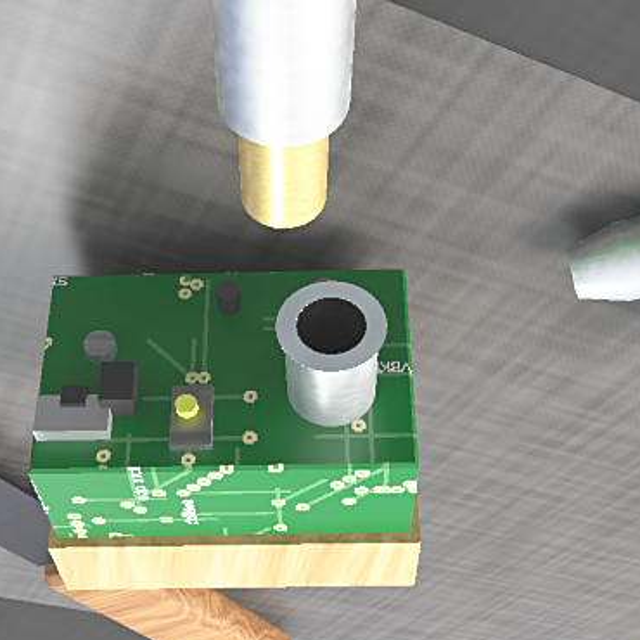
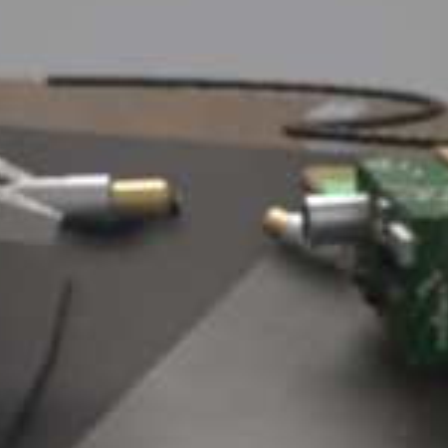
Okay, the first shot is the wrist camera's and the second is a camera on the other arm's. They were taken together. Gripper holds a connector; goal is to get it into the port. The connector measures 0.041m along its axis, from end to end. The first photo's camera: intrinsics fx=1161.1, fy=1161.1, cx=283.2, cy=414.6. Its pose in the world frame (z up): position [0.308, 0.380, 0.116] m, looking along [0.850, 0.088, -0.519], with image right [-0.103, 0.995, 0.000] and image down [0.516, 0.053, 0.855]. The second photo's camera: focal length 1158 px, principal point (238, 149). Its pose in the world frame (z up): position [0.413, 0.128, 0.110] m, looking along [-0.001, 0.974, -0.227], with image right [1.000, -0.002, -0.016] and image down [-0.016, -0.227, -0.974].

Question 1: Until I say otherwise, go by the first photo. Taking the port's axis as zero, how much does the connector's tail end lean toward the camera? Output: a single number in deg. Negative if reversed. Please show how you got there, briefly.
If it were straight, the connector would be seen about 42° from end-on
It's seen about 41° from end-on
Its tail end leans 42 - 41 = 1° toward the camera, so its tip points away from the camera
So: 1

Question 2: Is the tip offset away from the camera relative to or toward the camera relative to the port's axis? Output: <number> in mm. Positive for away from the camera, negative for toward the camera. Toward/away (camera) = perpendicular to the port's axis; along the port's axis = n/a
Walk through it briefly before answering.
The first photo: tip at (283, 203), port at (331, 325)
The second photo: tip at (169, 199), port at (305, 222)
Let g be the gap along the axis, d the offset away from the first photo's camera, and s the offset to the right in the first photo
s ≈ -5.0 mm
In the first photo it looks 12.2 mm out along the axis: 0.58 g + 0.81 d + 0.02 s = 12.2
In the second photo it looks 31.6 mm out along the axis: 0.98 g + 0.05 d + 0.18 s = 31.6
Solving: g = 33.6 mm, d = -8.9 mm
So: -8.9

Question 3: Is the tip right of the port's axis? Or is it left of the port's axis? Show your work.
Tip at (283, 203), port at (331, 325)
Gap along the axis ≈ 33.6 mm
Pushed straight in, it lands at (293, 385)
Its miss has a component of 39.7 px left
Scale that way ≈ 7.91 px/mm
Offset = 39.7 / 7.91 = 5.0 mm
So: Left

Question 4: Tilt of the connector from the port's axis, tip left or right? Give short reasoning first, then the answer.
Tip at (283, 203)
20 mm back along its center line: (283, 45)
If it were straight, that would be at (275, 45)
The difference has a component of 8.2 px right
At about 11.75 px/mm, that's 8.2 / 11.75 = 0.7 mm
Its tail end leans asin(0.7 / 20) = 2° that way, so its tip points left
So: Left
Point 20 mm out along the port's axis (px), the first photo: (331, 222)
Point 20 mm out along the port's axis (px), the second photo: (224, 227)
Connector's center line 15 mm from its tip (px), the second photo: (104, 202)
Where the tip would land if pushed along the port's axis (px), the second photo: (309, 192)

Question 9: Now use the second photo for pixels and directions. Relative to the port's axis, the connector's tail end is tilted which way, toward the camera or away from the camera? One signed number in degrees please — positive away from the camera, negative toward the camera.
2

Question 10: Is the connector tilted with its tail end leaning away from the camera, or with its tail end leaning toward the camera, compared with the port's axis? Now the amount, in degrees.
2° away
